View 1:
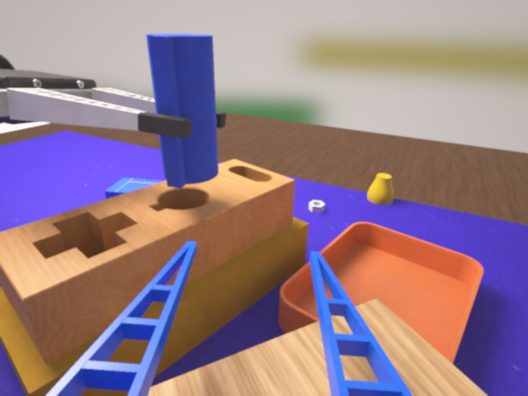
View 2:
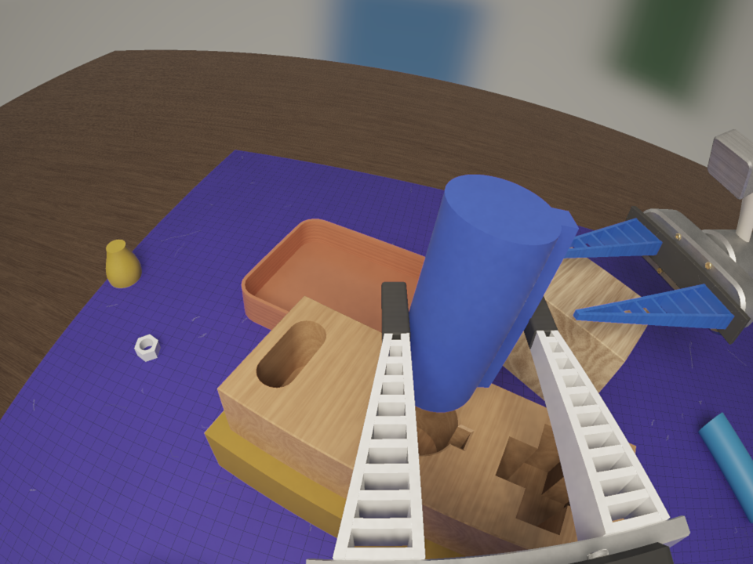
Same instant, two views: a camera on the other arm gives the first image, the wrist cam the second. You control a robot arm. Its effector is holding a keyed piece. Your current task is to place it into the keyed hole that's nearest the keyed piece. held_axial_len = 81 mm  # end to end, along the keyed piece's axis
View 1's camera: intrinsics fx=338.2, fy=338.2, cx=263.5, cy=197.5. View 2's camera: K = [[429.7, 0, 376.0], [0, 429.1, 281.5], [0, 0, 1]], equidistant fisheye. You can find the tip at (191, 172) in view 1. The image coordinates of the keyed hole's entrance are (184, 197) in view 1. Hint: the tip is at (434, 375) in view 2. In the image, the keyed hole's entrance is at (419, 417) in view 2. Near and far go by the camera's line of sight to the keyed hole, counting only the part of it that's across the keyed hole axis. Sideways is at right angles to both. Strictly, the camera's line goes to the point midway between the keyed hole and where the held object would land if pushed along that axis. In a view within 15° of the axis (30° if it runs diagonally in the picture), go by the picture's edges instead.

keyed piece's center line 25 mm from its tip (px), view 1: (188, 135)
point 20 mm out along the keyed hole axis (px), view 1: (181, 170)
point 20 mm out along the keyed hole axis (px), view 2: (429, 392)
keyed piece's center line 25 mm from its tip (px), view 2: (451, 335)
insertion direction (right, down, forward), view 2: [-0.12, 0.73, 0.68]
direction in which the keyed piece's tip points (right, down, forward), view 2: [-0.16, 0.73, 0.67]
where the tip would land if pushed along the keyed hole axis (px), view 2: (423, 400)
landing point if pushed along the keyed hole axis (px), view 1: (193, 200)

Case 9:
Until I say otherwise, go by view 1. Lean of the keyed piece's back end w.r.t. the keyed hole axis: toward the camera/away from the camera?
toward

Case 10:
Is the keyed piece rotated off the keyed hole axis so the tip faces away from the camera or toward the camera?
away

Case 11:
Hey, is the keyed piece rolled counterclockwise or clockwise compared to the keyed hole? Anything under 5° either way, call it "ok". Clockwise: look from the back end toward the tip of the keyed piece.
counterclockwise

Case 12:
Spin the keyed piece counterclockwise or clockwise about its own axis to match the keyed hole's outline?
clockwise

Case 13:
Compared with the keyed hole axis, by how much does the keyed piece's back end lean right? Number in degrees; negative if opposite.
-1

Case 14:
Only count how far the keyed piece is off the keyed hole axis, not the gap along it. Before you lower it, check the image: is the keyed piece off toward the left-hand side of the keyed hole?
No

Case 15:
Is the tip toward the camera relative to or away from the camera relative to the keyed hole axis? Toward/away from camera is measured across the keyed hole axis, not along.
toward

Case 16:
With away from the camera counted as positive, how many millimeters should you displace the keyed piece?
6.3 mm
